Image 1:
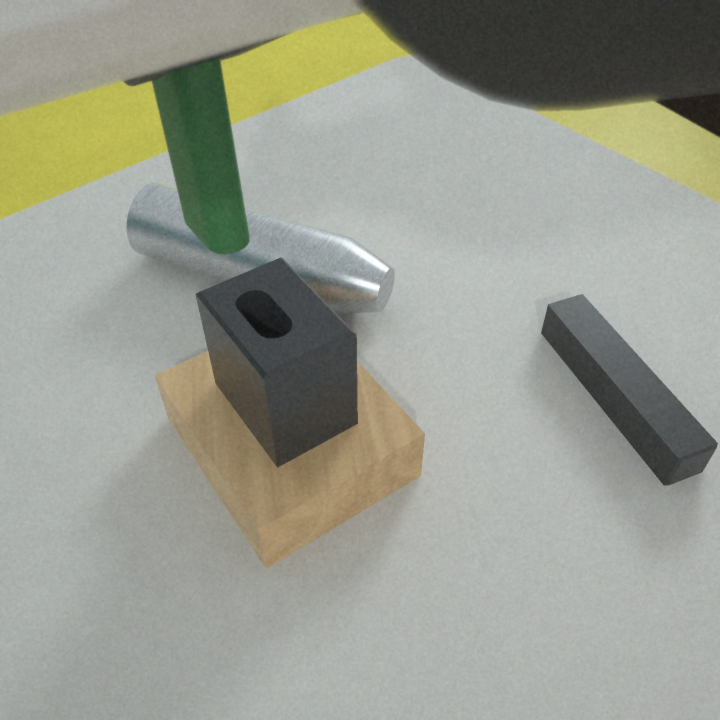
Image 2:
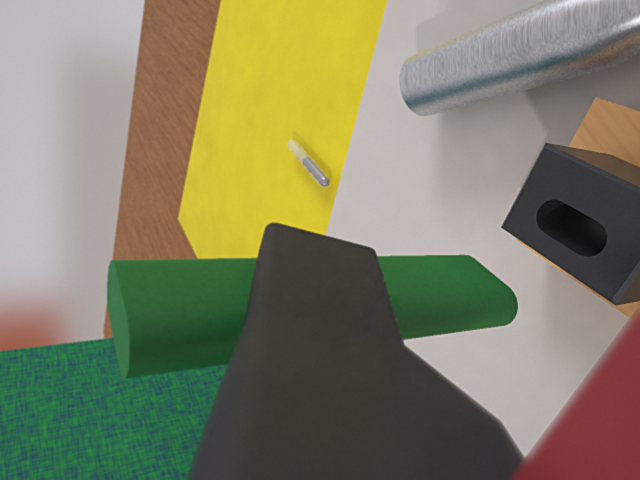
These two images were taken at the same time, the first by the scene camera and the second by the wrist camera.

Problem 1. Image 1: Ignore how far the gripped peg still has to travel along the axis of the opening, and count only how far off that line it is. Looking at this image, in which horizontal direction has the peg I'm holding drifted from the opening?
To the left.
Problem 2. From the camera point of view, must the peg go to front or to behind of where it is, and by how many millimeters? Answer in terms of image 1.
To behind, 12 mm
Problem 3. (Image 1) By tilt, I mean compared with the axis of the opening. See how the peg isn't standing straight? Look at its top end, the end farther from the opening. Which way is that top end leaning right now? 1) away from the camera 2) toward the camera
1
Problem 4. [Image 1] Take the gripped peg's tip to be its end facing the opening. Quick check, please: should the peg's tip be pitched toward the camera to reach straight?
No
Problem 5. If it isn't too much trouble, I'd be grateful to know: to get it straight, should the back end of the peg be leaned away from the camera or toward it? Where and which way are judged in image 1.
Toward
